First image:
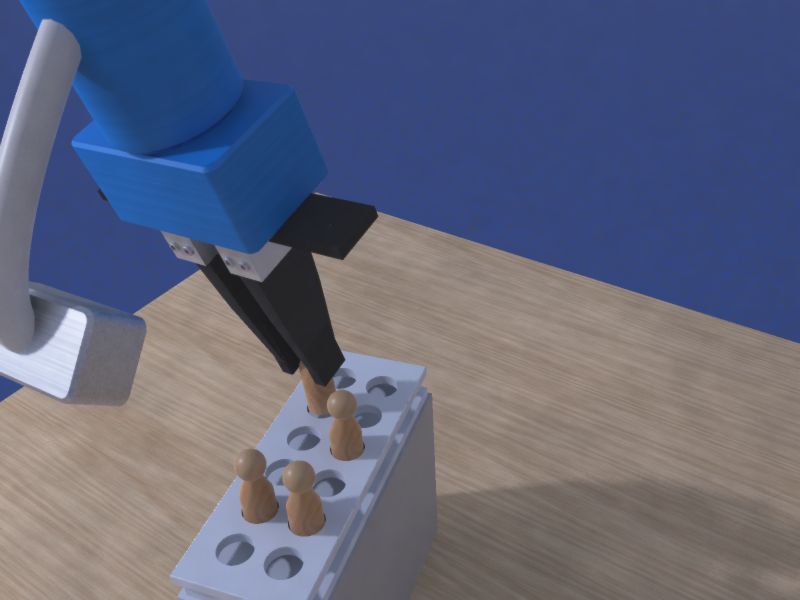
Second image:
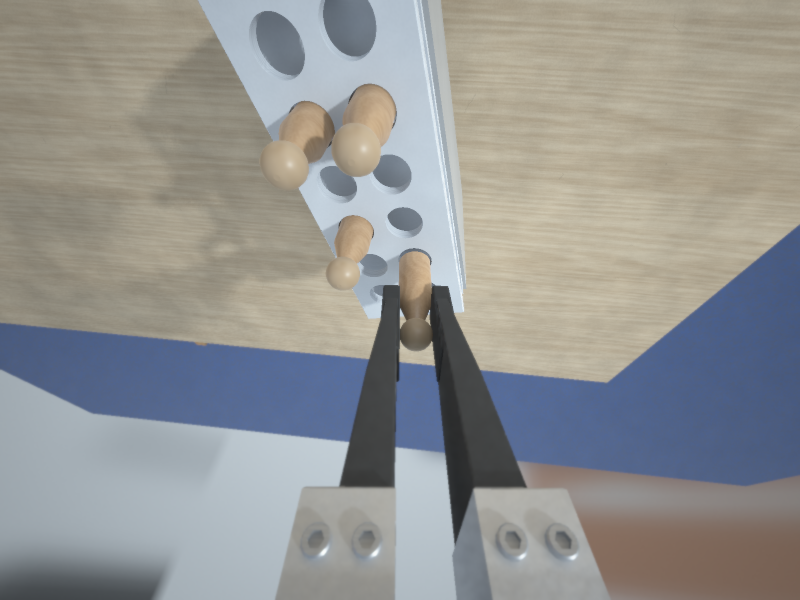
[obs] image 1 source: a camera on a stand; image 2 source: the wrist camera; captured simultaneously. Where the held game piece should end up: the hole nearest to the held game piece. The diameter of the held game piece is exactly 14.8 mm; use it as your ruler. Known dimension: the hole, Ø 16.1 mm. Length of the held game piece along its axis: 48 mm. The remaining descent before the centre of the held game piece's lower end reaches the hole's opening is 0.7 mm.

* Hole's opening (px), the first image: (323, 406)
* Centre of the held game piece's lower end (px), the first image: (323, 405)
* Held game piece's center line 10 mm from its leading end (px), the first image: (320, 389)
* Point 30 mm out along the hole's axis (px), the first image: (316, 359)
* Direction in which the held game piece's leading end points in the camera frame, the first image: [0.13, 0.83, 0.55]
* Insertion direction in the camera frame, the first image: [0.05, 0.81, 0.59]
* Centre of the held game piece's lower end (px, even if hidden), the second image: (414, 262)
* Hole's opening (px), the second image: (415, 261)
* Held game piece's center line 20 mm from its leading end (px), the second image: (415, 293)
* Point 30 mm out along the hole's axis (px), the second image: (409, 310)
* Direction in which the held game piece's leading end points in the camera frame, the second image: [0.01, -0.76, 0.64]
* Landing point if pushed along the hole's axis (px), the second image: (414, 261)
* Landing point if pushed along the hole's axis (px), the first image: (323, 406)

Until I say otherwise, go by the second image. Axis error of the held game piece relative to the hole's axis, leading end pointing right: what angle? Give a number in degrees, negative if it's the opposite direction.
-4.9

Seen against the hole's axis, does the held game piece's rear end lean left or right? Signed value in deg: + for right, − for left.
4.9

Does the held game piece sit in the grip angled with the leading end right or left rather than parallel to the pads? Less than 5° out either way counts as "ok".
ok
